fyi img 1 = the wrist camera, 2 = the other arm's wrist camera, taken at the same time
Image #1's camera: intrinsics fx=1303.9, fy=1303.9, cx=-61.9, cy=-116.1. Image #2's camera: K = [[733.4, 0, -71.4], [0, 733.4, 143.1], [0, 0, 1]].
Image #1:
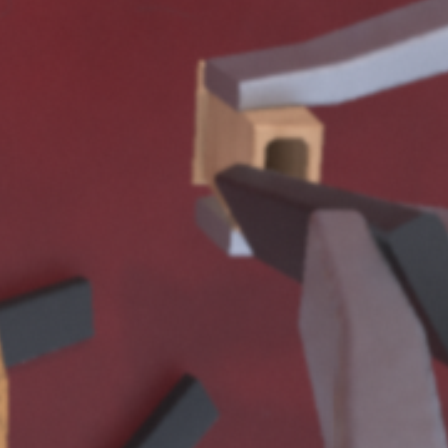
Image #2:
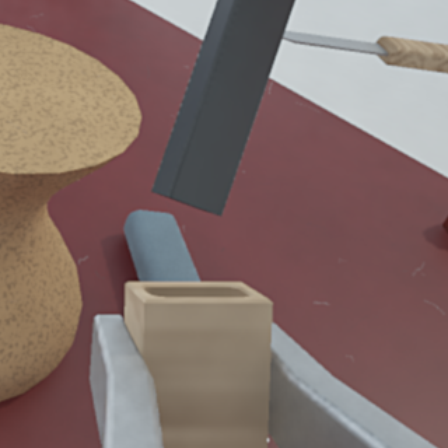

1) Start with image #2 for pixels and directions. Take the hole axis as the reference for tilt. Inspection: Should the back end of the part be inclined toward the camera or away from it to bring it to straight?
The back end should be inclined 11° toward the camera.
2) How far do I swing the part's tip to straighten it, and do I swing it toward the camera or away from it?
11°, away from the camera
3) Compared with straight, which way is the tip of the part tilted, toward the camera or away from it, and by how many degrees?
Toward the camera, 11°
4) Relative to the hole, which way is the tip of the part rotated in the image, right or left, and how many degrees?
Left, 16 degrees
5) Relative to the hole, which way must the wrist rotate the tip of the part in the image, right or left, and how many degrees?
Right, 16 degrees
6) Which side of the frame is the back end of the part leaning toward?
Right
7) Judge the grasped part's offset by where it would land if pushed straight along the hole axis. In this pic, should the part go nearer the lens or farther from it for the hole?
Nearer
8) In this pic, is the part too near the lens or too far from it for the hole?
Too far
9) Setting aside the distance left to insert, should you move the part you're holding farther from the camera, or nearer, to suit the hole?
Nearer
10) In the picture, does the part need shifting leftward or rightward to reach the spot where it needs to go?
It needs shifting rightward.
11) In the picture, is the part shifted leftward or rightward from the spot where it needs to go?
It's shifted leftward.
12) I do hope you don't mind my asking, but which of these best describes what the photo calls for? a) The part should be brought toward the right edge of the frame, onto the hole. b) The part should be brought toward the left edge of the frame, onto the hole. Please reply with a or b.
a
